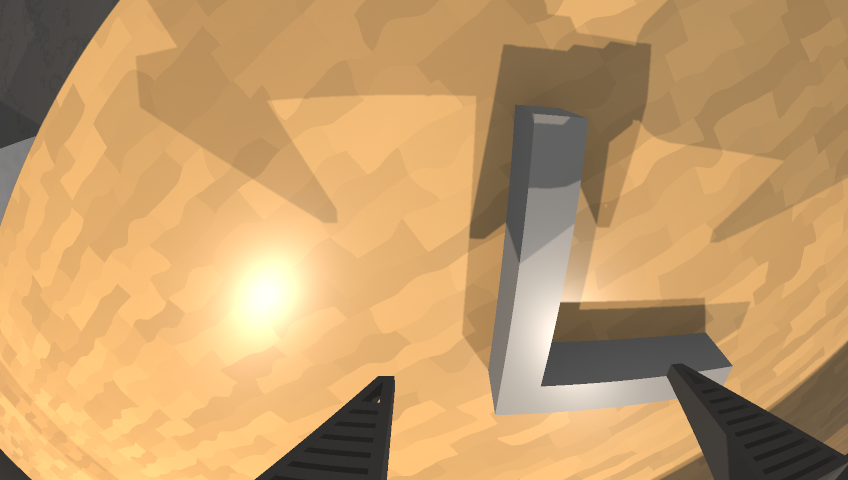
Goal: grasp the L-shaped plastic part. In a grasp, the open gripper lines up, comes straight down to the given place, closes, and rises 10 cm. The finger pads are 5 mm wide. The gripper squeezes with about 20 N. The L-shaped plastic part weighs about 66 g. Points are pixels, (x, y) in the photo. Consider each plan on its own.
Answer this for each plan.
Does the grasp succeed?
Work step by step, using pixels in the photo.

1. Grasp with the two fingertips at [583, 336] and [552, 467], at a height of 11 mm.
Way in: clear.
The fingers overlap it by 14 mm from their tips.
Width at the pads: 14 mm
Once gripped, the pads press on it head-on.
Weight: about 66 g
Center of mass: [585, 325], 24 mm horizontally from the middle of where it's gripped
The pads can hold that.
Answer: Yes.

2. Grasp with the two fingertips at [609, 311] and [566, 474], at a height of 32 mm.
Way in: clear.
Between the pads: nothing. They close 7 mm short of it.
Answer: No.

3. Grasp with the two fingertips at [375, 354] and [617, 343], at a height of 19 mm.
Way in: clear.
The fingers overlap it by 6 mm from their tips.
Width at the pads: 15 mm
Once gripped, the pads press on it head-on.
Weight: about 66 g
Center of mass: [585, 325], 25 mm horizontally from the middle of where it's gripped
The pads can hold that.
Answer: Yes.

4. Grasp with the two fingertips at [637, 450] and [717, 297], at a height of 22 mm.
Way in: clear.
The fingers overlap it by 3 mm from their tips.
Width at the pads: 14 mm
Once gripped, the pads press on it head-on.
Weight: about 66 g
Center of mass: [585, 325], 53 mm horizontally from the middle of where it's gripped
The pads can hold that.
Answer: Yes.

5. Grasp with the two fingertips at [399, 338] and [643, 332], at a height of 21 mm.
Way in: clear.
The fingers overlap it by 4 mm from their tips.
Width at the pads: 13 mm
Once gripped, the pads press on it head-on.
Weight: about 66 g
Center of mass: [585, 325], 24 mm horizontally from the middle of where it's gripped
The pads can hold that.
Answer: Yes.
